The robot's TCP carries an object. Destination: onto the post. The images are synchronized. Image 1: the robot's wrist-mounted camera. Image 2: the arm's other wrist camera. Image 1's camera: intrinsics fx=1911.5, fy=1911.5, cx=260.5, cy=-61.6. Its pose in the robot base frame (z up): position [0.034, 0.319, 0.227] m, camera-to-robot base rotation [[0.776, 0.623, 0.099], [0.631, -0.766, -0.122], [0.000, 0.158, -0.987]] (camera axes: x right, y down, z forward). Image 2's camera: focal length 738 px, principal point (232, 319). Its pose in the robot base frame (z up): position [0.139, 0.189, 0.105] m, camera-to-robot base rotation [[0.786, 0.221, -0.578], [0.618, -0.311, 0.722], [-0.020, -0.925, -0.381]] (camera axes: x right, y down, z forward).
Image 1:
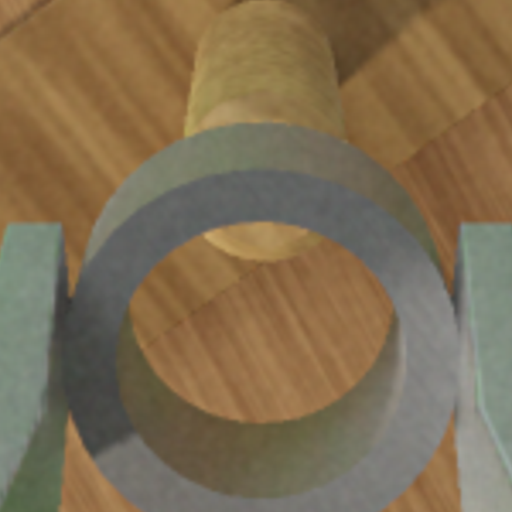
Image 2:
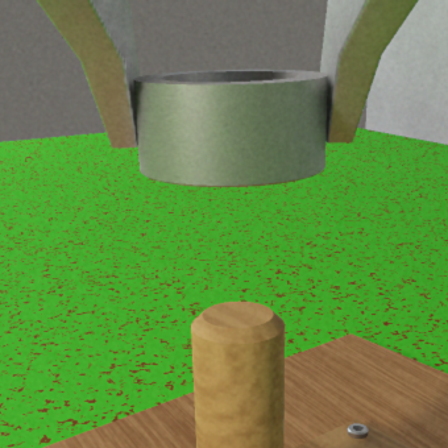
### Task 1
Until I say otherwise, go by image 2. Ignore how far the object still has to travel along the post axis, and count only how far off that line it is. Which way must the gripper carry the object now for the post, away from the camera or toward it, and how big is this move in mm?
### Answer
Away from the camera, 1.9 mm.
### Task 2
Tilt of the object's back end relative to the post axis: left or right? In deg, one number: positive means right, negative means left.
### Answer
0
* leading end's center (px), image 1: (261, 297)
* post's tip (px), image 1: (265, 183)
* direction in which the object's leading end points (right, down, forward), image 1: [0.00, -0.16, 0.99]
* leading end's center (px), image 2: (232, 167)
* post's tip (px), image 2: (237, 314)
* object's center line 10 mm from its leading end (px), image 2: (231, 101)
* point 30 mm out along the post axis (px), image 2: (234, 135)
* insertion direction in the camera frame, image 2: [0.02, 0.92, 0.38]
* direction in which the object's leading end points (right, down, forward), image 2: [0.02, 0.92, 0.38]
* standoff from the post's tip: 25.4 mm
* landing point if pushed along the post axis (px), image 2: (235, 318)
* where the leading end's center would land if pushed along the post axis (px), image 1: (261, 203)
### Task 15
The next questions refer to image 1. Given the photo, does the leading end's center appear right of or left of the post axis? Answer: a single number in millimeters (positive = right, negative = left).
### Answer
-0.4
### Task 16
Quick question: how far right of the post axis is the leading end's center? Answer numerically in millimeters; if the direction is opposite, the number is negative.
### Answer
-0.4
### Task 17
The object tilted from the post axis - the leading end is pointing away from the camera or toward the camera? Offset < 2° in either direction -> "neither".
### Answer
neither
